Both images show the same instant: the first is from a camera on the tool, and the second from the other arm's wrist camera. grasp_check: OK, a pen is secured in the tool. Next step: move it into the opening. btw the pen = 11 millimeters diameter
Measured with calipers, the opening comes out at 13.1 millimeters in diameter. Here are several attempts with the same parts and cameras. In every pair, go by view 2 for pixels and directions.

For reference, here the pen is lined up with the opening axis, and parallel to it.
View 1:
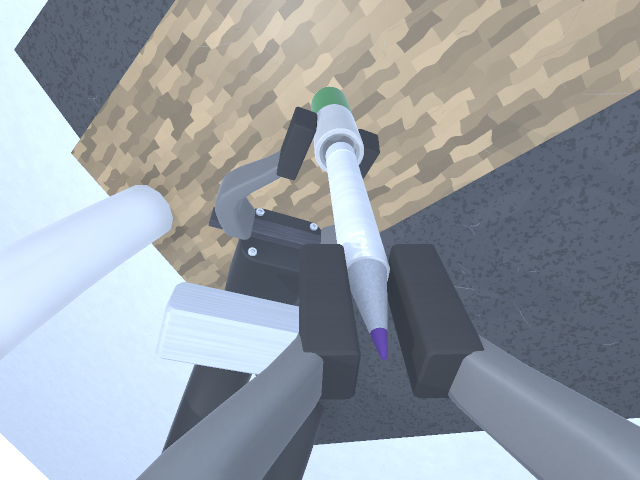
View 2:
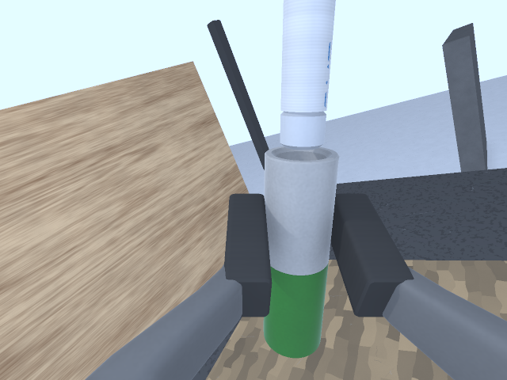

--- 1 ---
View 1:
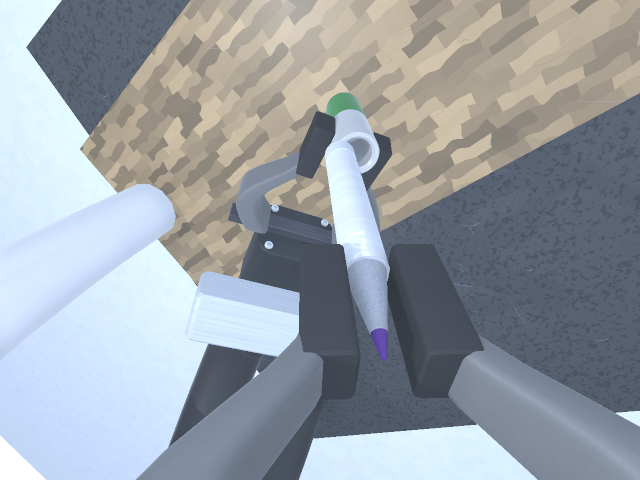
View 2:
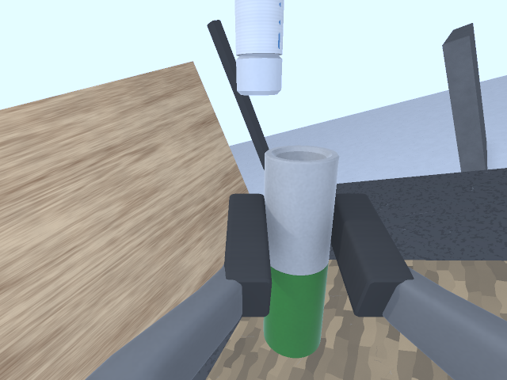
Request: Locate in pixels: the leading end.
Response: (258, 94)
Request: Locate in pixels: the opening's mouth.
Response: (301, 152)
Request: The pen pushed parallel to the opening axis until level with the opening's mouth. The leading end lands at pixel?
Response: (259, 151)

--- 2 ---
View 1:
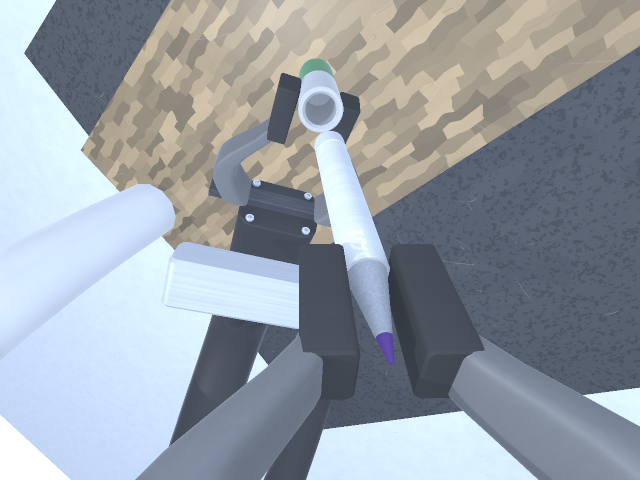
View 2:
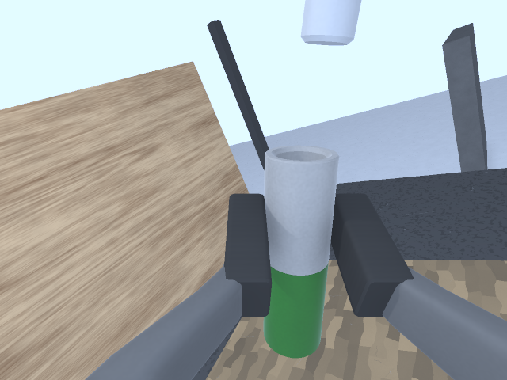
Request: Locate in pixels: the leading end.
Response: (326, 43)
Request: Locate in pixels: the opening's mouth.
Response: (301, 152)
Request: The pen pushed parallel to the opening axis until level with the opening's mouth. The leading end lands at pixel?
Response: (317, 156)

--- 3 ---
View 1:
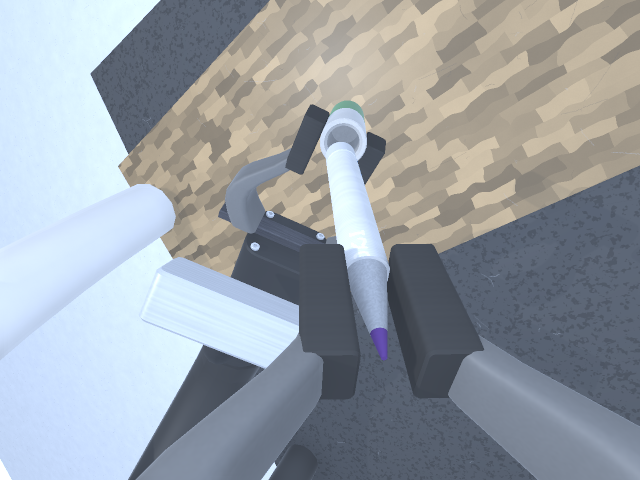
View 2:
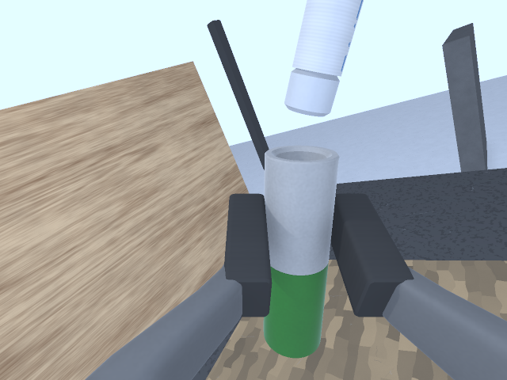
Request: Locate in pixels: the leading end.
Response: (306, 111)
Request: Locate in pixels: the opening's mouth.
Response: (301, 152)
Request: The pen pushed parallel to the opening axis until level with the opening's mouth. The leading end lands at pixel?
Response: (303, 155)
